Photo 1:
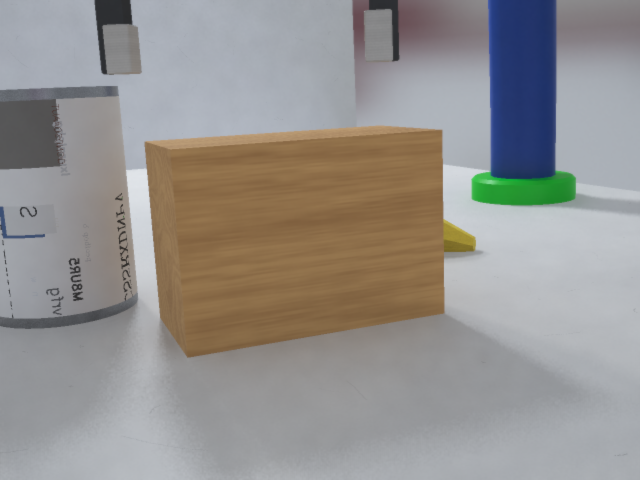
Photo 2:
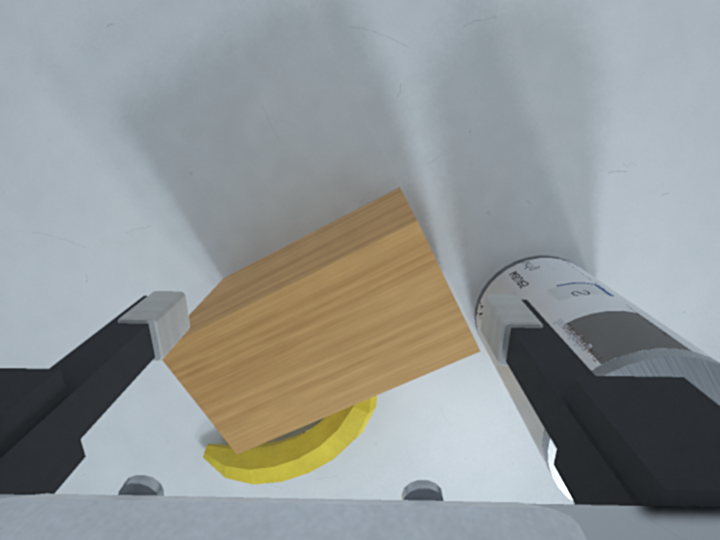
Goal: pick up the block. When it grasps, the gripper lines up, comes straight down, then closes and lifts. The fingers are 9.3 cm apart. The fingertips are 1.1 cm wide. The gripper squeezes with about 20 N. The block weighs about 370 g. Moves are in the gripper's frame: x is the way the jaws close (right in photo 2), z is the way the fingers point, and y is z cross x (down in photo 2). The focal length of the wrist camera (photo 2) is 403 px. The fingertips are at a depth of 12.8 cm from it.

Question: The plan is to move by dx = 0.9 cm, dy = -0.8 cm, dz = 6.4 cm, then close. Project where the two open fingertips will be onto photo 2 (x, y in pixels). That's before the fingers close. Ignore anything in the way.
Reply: (262, 235) and (465, 236)

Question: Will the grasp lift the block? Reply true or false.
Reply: false

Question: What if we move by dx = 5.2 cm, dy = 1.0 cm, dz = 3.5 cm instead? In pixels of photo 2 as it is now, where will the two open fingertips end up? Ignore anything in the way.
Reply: (355, 296) and (585, 298)

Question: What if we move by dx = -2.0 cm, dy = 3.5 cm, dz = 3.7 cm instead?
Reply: (190, 345) and (404, 347)

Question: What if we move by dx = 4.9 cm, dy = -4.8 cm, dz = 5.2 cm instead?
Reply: (347, 143) and (584, 144)

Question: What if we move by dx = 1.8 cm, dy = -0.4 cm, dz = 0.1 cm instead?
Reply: (242, 298) and (539, 301)

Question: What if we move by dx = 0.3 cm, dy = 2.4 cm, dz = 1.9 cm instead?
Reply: (225, 346) and (469, 349)

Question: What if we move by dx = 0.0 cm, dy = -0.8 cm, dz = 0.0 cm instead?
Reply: (184, 287) and (484, 290)
